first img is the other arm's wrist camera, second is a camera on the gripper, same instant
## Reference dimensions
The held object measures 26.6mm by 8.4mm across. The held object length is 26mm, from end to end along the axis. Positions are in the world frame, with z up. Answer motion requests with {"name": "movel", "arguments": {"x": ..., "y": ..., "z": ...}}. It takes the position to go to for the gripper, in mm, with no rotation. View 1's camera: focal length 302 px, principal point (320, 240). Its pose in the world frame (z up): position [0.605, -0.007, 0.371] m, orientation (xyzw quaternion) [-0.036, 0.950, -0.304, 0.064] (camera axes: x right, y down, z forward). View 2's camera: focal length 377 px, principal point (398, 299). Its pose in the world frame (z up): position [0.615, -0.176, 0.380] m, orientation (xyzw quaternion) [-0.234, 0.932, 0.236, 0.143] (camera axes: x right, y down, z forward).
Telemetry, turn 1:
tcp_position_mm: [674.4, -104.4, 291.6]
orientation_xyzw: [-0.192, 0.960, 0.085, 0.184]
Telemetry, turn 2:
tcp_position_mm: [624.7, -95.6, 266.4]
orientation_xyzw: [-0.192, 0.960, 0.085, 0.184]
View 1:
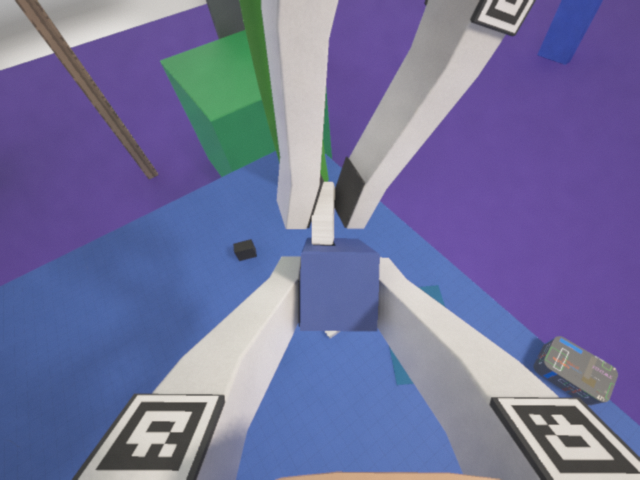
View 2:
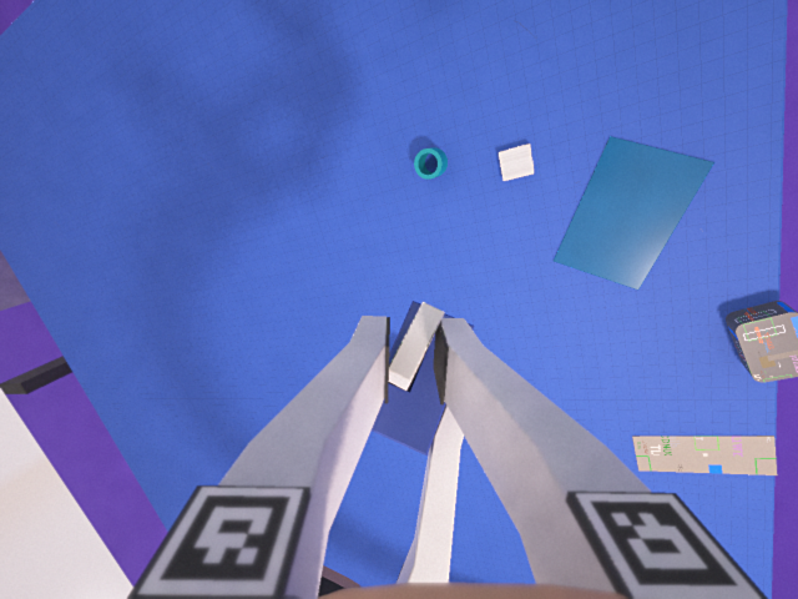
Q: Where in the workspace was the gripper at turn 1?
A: [674.4, -104.4, 291.6]
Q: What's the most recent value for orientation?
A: [-0.192, 0.960, 0.085, 0.184]
